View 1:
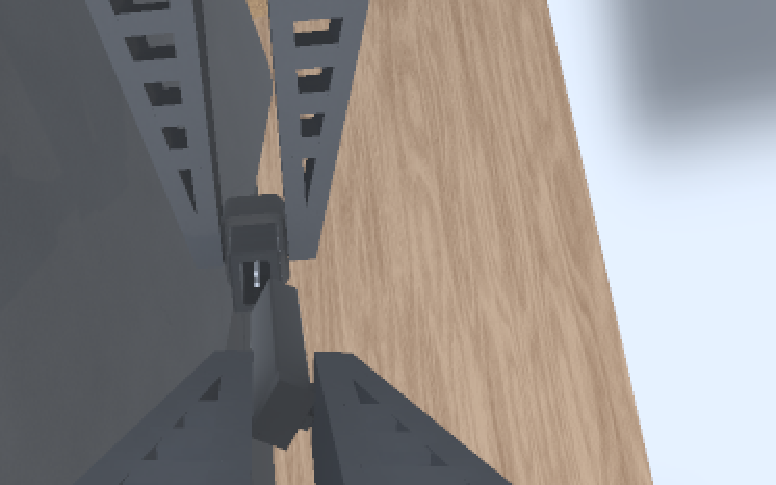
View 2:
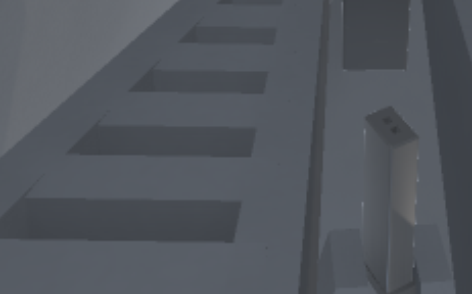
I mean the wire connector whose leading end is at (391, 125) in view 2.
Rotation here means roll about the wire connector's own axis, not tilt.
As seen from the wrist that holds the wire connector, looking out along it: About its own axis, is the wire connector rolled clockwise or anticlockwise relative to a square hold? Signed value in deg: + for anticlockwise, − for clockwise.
-24.0
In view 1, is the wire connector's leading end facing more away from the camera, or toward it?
away
